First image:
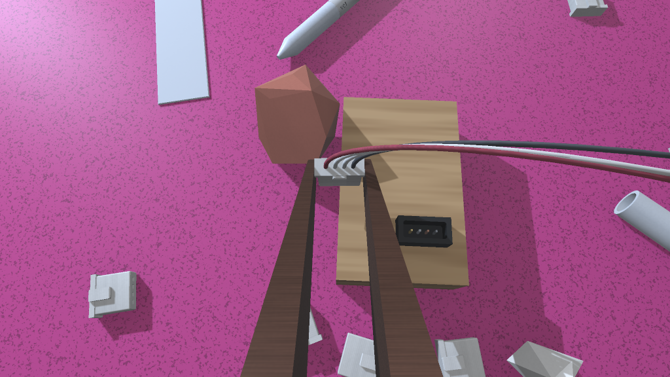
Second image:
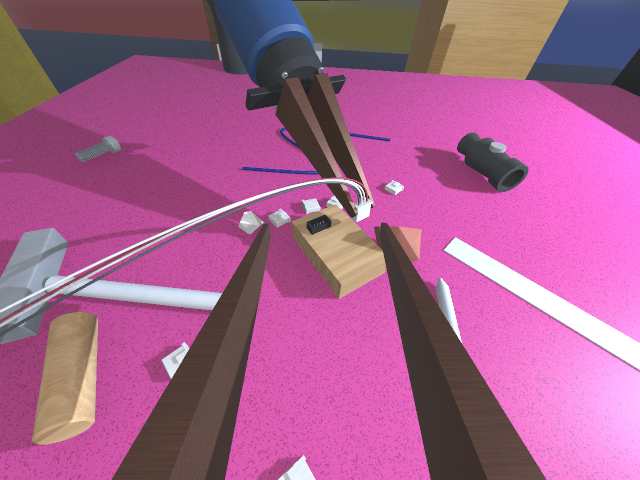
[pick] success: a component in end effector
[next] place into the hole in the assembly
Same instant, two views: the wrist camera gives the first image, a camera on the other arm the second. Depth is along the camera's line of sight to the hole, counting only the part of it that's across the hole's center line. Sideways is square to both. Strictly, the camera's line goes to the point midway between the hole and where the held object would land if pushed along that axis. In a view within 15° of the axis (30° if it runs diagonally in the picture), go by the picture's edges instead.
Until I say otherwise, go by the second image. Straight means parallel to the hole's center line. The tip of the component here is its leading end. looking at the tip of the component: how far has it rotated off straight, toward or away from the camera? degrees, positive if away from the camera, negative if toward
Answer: -4°
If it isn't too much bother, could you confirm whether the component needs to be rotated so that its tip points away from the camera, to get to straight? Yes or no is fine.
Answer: Yes
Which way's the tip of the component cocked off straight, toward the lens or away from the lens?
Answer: Toward
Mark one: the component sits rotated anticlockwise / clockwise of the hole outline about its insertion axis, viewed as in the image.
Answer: anticlockwise
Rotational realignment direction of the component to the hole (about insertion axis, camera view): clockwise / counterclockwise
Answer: clockwise
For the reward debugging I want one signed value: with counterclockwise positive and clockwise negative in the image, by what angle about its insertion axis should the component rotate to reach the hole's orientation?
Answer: -3°
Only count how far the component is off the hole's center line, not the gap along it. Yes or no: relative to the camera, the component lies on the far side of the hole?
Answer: Yes
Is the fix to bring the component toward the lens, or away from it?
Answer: Toward the lens, 7.7 mm.
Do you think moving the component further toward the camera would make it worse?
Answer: No
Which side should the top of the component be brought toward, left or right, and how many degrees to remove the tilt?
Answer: Right, 3°
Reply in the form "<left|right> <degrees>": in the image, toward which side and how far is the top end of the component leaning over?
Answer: left 3
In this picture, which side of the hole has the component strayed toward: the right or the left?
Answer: It has strayed toward the right.
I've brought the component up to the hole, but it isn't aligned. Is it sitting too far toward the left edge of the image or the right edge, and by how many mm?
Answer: The right edge, 34.9 mm
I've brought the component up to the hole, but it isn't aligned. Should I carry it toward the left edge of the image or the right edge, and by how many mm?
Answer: The left edge, 34.9 mm
